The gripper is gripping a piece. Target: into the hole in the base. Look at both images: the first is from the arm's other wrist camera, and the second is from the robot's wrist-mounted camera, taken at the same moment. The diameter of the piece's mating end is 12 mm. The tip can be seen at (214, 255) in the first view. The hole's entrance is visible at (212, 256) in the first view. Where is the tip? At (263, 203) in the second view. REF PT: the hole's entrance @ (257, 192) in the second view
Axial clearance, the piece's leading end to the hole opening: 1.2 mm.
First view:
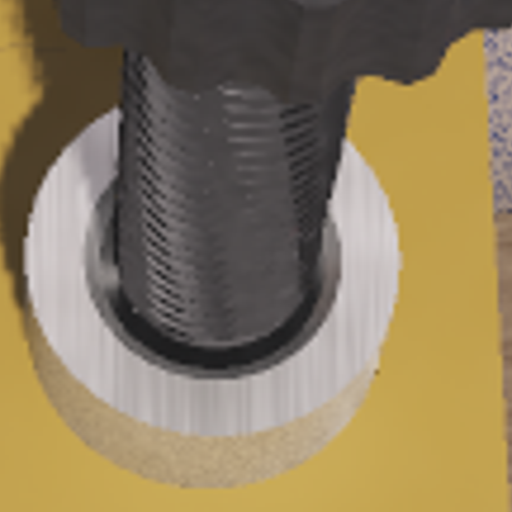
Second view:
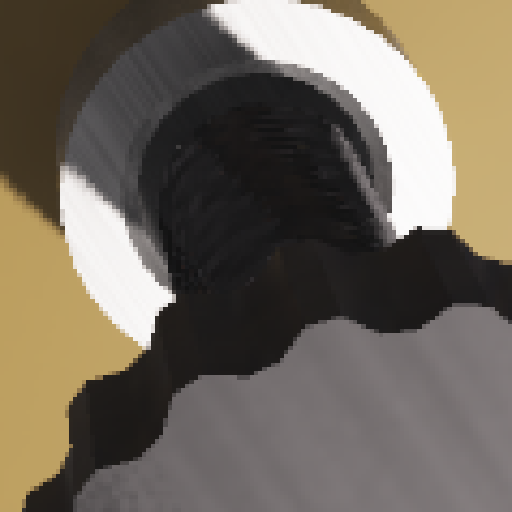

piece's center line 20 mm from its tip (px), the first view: (232, 124)
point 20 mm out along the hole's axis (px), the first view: (231, 126)
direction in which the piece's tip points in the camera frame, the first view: [0.00, 0.38, 0.92]
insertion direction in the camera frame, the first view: [0.00, 0.38, 0.92]
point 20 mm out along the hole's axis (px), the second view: (291, 295)
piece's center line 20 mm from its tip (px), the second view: (297, 308)
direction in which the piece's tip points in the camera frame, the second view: [0.00, -0.33, 0.94]
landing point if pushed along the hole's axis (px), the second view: (261, 197)
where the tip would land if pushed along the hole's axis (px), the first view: (213, 262)
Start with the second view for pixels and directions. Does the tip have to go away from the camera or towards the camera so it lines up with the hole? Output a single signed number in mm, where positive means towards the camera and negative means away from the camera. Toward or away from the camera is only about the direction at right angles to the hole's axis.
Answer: 0.4
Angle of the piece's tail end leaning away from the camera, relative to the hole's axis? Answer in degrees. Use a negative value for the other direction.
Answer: 0.1
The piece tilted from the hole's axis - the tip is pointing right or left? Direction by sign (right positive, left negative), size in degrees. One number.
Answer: 0.1
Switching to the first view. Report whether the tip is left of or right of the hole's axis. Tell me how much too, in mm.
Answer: 0.1 mm right
